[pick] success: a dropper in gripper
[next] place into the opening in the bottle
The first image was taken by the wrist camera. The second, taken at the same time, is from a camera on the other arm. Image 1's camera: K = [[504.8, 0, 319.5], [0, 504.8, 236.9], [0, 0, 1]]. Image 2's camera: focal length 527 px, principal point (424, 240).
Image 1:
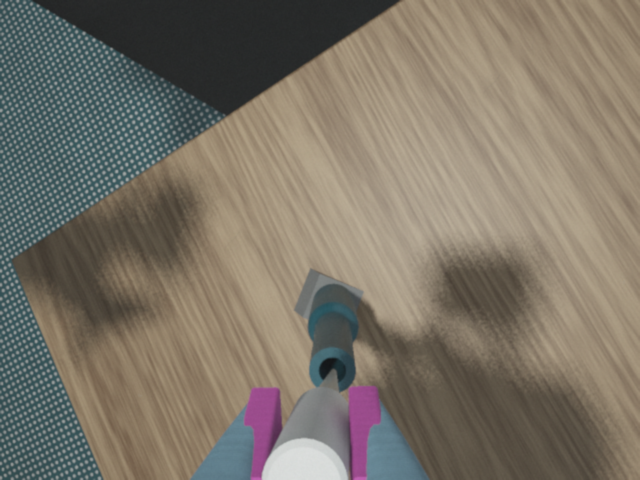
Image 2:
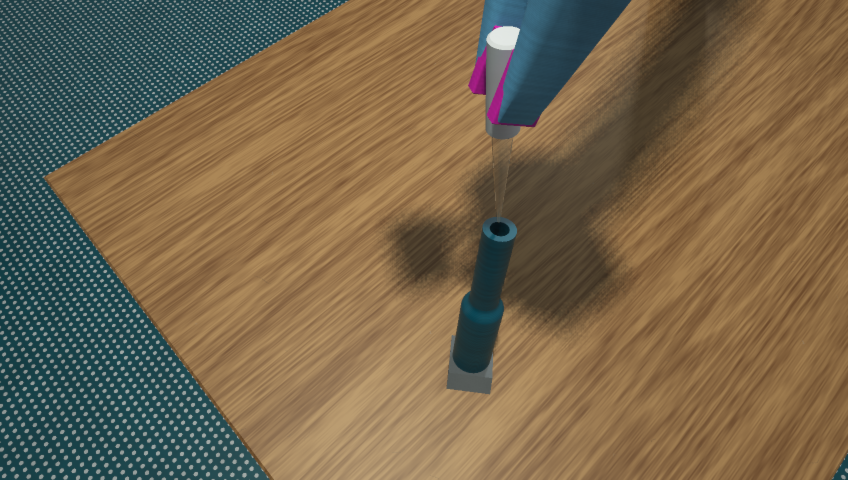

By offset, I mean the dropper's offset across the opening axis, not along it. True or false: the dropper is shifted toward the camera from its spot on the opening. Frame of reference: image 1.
True
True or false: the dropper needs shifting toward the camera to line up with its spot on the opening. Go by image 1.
False
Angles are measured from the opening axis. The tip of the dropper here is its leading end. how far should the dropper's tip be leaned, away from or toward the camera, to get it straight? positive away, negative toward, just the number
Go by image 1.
-8°
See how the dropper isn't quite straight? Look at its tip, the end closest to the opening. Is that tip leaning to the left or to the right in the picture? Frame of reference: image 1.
Right
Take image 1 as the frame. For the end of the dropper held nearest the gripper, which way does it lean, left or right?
left
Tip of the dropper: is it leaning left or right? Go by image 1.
Right.
